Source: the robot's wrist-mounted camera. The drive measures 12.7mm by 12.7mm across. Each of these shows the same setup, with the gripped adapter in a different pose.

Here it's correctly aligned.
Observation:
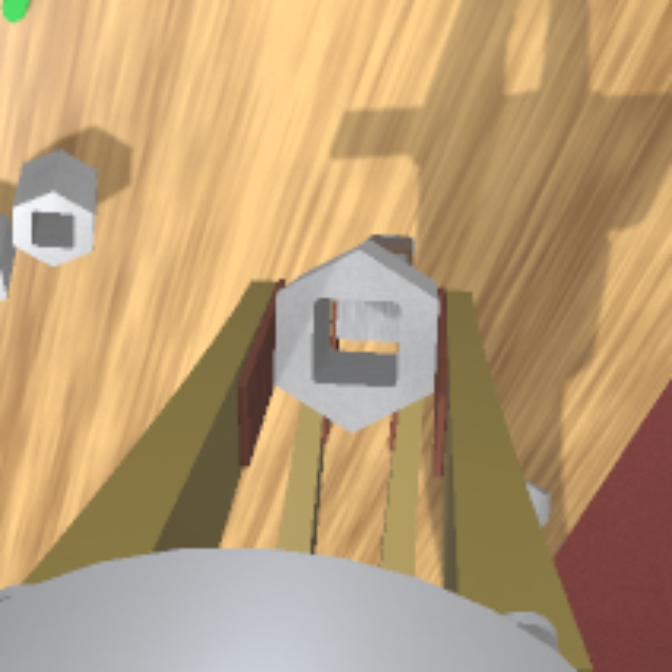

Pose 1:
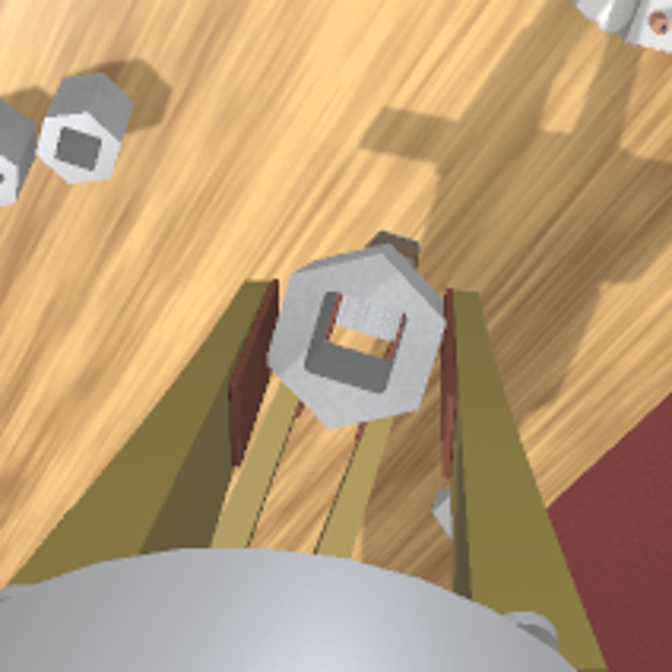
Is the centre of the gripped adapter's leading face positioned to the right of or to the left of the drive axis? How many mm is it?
0 mm
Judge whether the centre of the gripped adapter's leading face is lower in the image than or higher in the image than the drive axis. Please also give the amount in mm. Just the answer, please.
0 mm
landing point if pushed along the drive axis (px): [373, 303]

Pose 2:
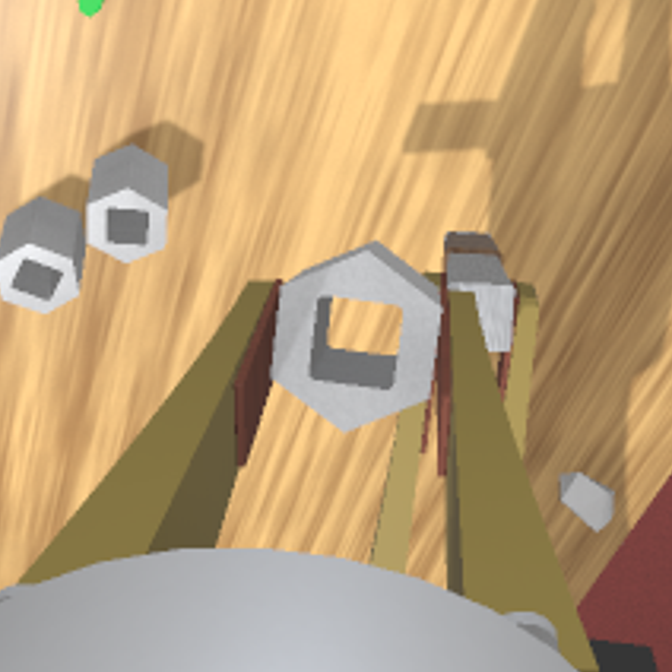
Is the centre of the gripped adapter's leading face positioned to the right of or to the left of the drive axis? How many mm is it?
left, 21 mm
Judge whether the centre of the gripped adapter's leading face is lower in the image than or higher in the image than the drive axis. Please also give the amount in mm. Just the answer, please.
higher, 1 mm
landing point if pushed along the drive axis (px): [369, 311]

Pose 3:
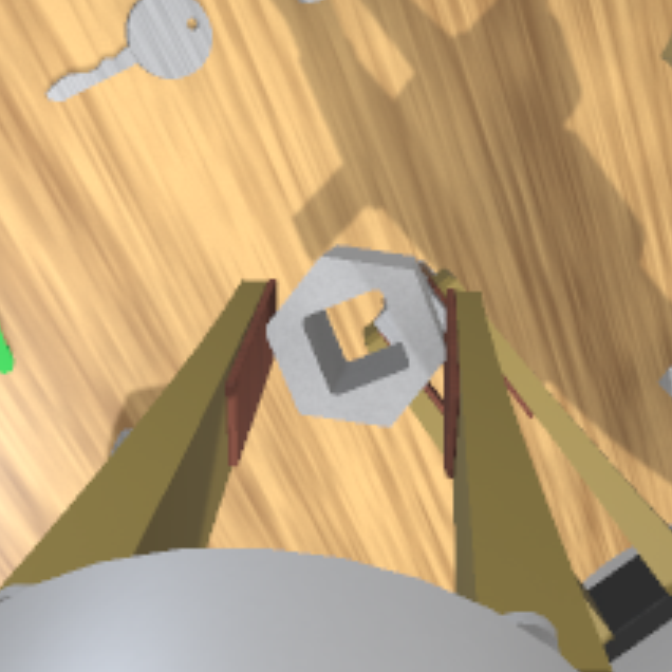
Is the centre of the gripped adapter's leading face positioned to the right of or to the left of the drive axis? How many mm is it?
left, 9 mm
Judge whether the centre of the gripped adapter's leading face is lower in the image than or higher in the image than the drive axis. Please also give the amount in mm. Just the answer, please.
higher, 3 mm
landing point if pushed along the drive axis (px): [371, 309]

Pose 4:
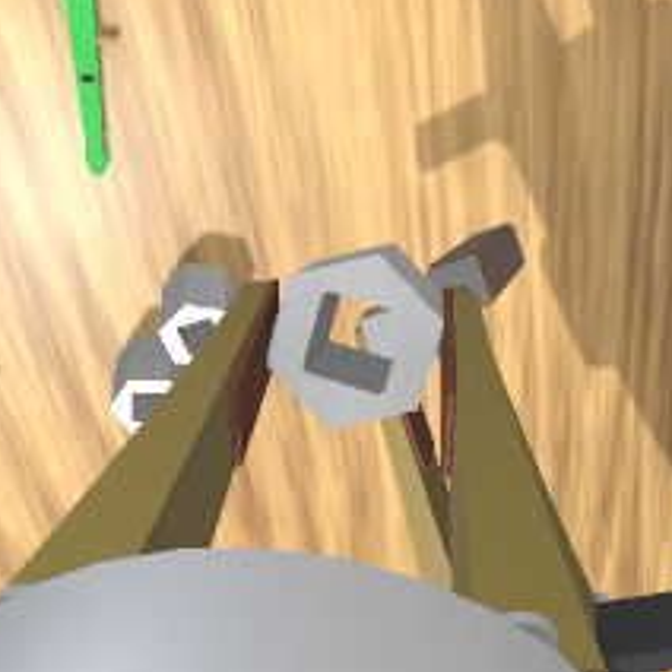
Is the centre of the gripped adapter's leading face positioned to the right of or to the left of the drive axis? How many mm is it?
left, 1 mm
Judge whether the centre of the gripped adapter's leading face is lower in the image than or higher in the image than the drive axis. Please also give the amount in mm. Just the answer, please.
higher, 8 mm
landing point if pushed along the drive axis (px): [391, 302]

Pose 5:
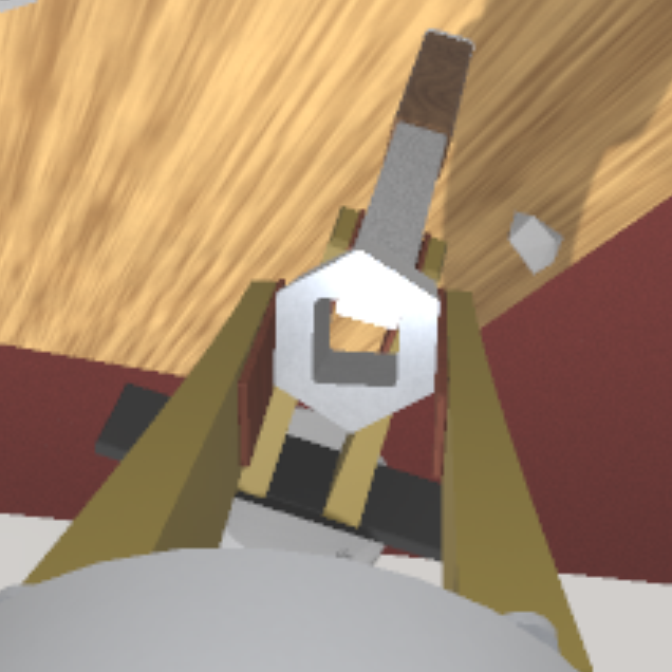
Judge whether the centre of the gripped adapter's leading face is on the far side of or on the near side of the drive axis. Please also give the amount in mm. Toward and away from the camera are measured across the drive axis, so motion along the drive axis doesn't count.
near side, 4 mm
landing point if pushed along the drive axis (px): [377, 279]

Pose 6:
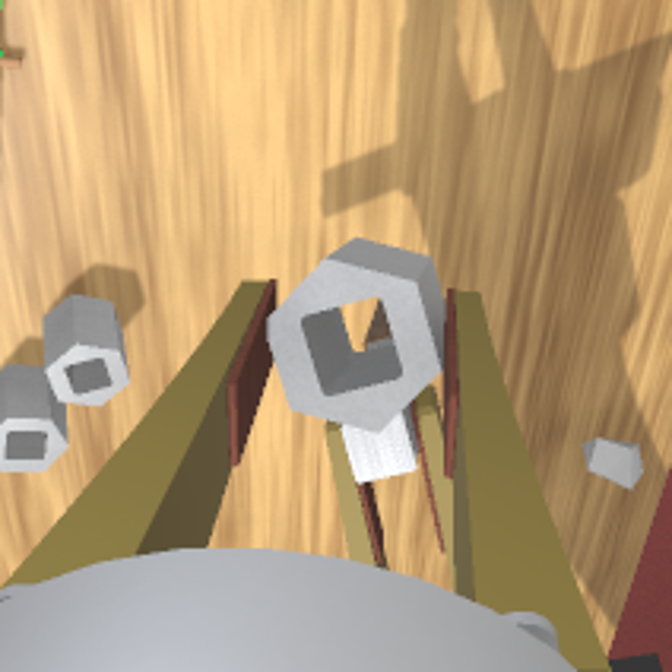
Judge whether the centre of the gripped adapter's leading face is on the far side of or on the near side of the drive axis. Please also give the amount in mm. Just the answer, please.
near side, 29 mm
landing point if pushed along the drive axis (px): [381, 300]

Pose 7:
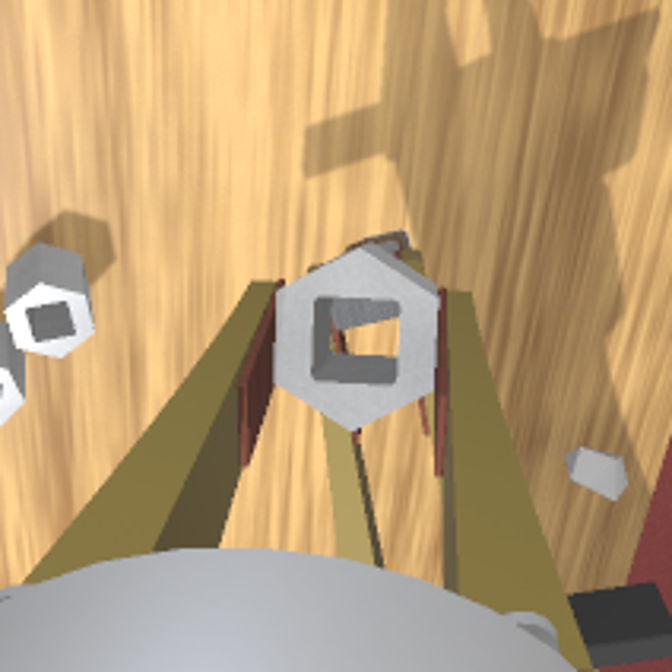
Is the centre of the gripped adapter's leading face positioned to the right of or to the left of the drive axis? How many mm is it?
right, 1 mm
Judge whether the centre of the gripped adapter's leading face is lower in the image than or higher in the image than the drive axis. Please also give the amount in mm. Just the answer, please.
lower, 5 mm
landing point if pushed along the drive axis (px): [368, 317]
